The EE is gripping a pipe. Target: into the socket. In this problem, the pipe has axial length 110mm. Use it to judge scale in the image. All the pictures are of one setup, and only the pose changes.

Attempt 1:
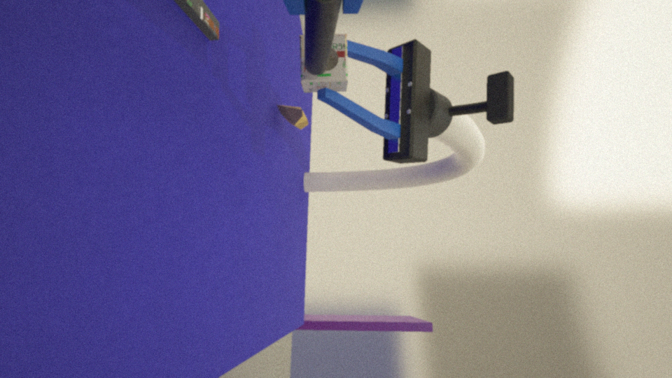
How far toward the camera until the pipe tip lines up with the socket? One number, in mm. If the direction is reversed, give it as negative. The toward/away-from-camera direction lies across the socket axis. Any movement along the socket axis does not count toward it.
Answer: -6.9

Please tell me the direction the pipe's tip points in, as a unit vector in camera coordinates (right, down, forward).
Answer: [-0.10, -0.03, 0.99]

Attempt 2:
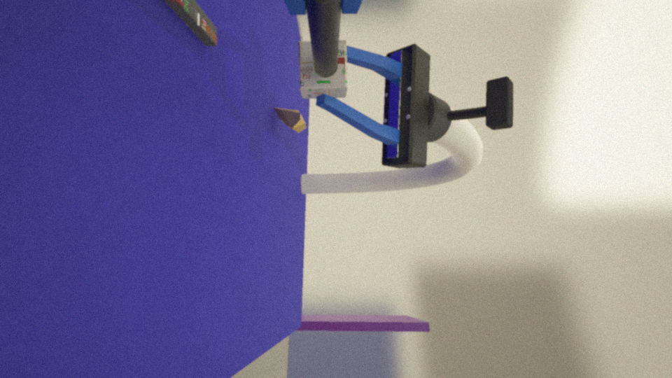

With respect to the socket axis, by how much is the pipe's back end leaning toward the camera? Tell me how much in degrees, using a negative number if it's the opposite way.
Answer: 0

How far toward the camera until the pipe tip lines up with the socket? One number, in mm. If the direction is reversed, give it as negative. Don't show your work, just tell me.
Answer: 0.0

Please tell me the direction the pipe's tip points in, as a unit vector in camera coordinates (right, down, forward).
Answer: [-0.02, -0.04, 1.00]

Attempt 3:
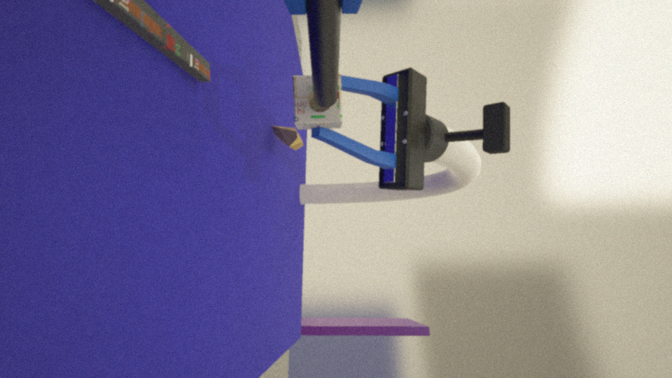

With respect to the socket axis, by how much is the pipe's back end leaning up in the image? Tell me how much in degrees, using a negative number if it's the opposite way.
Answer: 20

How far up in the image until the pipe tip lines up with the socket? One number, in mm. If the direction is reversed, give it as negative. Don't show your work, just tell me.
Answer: -0.5

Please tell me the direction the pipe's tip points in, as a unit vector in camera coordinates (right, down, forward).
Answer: [-0.01, 0.31, 0.95]

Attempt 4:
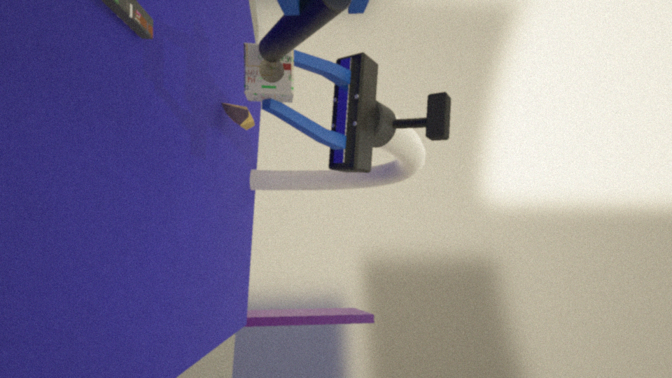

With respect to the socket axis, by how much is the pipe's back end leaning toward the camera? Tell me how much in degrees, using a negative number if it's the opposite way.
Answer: 5

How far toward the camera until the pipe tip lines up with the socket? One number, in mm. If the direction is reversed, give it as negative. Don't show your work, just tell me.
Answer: 12.6

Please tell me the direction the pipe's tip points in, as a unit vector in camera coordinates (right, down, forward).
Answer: [-0.48, -0.11, 0.87]
